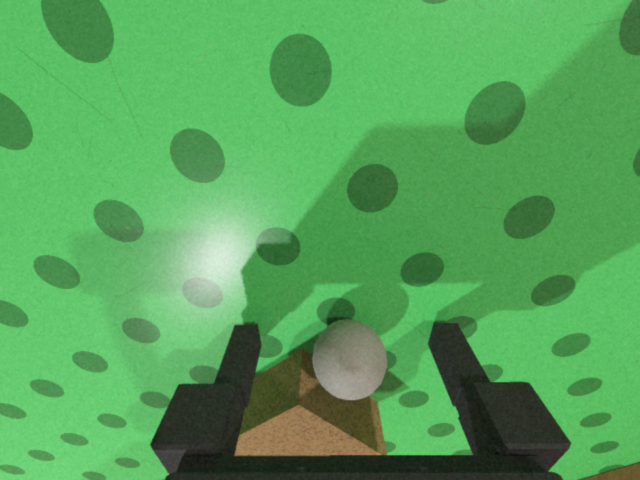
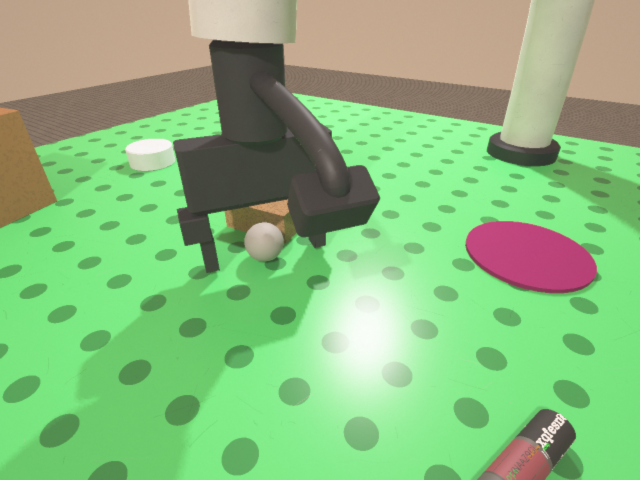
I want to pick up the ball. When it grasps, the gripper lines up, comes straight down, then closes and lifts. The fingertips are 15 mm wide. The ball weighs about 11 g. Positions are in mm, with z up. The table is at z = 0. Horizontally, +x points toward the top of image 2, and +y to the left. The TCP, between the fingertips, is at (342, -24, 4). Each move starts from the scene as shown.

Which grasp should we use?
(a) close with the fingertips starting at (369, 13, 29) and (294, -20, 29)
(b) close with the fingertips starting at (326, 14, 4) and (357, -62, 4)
(b)

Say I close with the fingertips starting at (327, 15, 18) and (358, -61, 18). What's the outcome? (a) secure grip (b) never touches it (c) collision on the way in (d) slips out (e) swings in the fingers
a

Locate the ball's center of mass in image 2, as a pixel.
(264, 242)

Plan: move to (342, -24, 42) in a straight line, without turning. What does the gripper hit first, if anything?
Nothing

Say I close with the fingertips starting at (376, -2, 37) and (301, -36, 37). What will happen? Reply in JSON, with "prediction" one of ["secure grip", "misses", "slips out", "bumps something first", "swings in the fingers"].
{"prediction": "misses"}

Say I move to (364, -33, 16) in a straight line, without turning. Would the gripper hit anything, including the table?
No

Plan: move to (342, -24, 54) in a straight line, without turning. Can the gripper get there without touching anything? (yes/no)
yes

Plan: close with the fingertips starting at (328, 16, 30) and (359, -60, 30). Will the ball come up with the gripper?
No

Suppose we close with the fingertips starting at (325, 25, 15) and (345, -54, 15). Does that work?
Yes.

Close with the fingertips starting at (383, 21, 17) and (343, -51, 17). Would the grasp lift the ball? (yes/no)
no

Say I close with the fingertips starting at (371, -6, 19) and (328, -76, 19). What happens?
A finger hits the sponge on the way in.
